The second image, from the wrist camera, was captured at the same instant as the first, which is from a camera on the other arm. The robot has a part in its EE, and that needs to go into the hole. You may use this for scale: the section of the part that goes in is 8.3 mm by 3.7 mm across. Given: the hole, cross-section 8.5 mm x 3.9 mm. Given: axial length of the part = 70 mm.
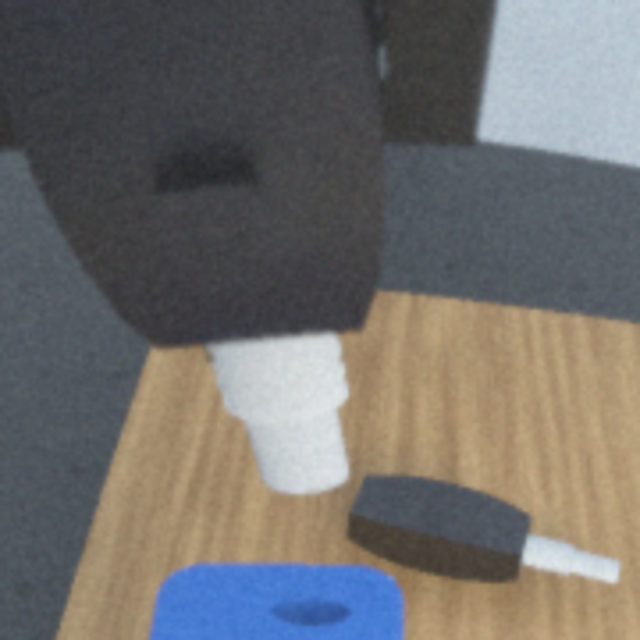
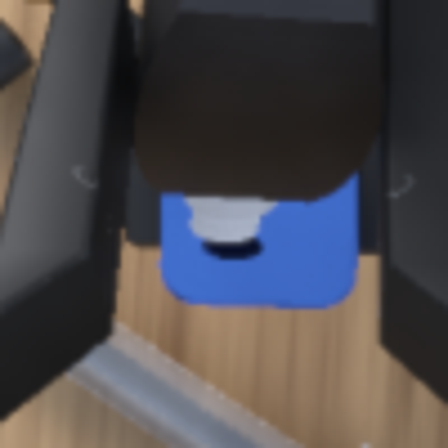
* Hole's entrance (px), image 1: x=310, y=612
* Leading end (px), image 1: x=306, y=478
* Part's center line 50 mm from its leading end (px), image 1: x=197, y=38
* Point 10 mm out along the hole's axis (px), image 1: x=309, y=542
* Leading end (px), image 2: x=223, y=228
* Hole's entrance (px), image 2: x=232, y=246
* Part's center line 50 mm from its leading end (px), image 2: x=257, y=67
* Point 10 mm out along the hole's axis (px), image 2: x=227, y=245
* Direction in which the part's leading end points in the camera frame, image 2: [-0.18, 0.49, 0.86]
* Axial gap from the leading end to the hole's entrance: 19.8 mm
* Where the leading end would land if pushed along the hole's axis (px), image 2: x=233, y=232
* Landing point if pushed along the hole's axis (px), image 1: x=308, y=624

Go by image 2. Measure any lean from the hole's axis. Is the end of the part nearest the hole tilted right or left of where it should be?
left

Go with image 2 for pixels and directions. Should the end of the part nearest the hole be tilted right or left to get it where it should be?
right

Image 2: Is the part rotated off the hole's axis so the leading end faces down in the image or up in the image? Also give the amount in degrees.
Down, 16°

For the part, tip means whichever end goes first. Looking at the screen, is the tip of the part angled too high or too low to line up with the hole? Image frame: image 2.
Too low

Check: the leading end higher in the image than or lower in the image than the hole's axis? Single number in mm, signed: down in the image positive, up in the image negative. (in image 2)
-1.9

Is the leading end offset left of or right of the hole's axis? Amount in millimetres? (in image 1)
Left, 0.2 mm
